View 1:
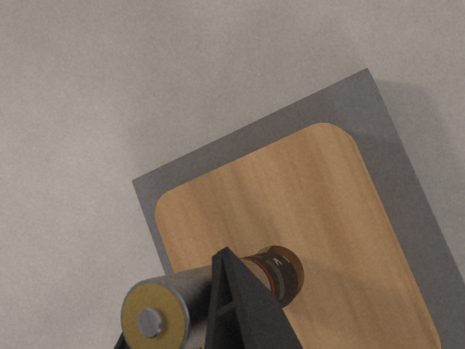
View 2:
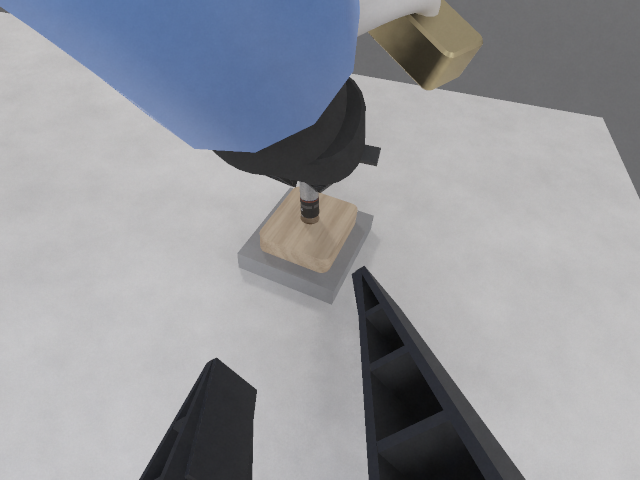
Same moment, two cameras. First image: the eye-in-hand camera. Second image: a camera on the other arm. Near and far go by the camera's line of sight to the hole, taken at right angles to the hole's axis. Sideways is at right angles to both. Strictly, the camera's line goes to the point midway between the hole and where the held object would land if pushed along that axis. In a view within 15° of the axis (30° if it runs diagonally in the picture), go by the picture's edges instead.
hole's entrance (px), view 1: [275, 274]
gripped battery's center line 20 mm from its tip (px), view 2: [309, 191]
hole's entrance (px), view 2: [309, 217]
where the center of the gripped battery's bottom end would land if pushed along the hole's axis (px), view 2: [309, 218]
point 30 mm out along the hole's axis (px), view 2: [312, 187]
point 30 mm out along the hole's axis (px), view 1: [236, 296]
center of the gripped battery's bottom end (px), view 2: [310, 213]

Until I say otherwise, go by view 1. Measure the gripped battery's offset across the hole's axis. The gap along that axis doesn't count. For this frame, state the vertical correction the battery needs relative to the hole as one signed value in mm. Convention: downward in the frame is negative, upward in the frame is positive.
+1 mm

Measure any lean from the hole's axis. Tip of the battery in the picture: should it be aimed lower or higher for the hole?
higher

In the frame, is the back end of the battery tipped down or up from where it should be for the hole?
up
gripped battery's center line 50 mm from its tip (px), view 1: [152, 322]
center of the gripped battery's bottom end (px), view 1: [271, 280]
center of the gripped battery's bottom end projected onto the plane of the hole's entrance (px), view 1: [277, 277]

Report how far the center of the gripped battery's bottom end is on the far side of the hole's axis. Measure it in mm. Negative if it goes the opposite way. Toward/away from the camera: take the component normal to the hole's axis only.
0

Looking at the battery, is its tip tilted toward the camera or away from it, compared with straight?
toward

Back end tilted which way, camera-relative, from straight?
Away from the camera.

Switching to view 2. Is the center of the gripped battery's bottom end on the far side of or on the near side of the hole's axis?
near side
